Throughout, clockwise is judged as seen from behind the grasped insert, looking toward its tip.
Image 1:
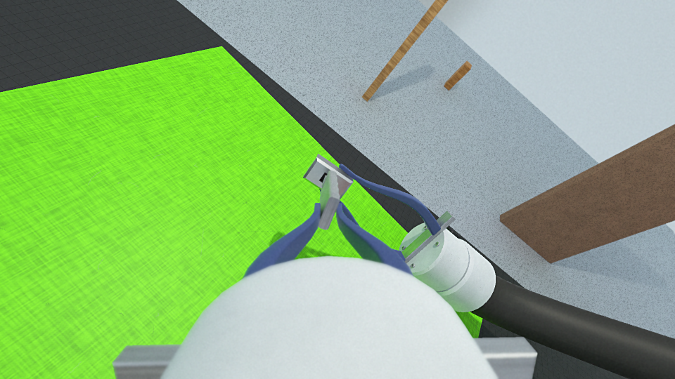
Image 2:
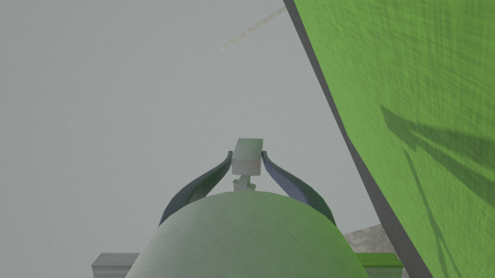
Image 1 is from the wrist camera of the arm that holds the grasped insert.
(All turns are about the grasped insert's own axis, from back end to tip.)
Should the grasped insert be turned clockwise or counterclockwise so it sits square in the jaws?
counterclockwise

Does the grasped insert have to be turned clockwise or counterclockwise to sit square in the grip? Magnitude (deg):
counterclockwise, 22°
